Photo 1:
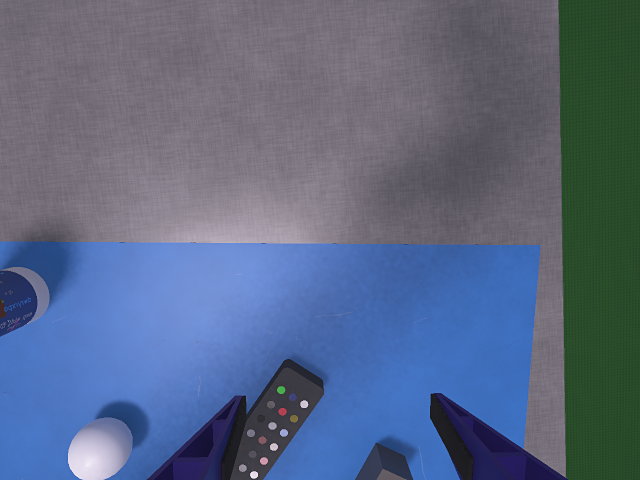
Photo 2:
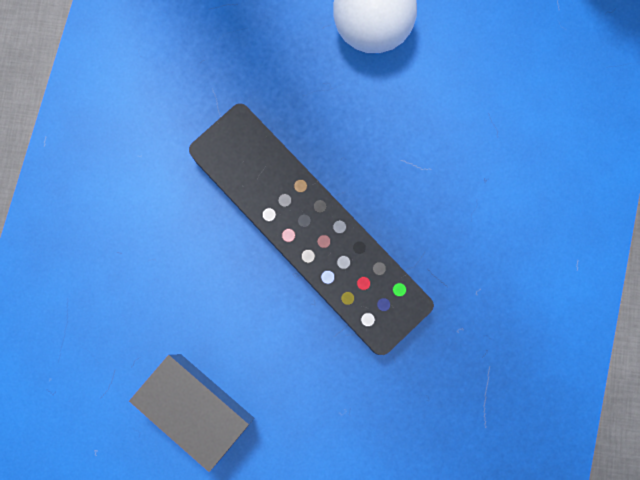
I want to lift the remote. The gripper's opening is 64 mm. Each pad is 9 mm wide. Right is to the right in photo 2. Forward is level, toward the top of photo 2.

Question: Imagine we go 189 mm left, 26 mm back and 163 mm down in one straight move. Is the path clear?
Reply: Yes.
